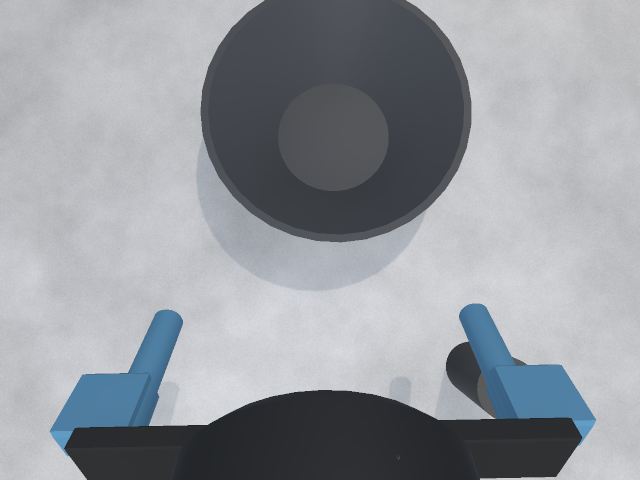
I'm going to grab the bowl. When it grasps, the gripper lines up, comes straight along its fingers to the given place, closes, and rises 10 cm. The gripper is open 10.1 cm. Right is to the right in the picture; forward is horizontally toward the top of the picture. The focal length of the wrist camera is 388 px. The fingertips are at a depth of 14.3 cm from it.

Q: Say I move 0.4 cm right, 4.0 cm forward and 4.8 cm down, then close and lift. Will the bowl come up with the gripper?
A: No.
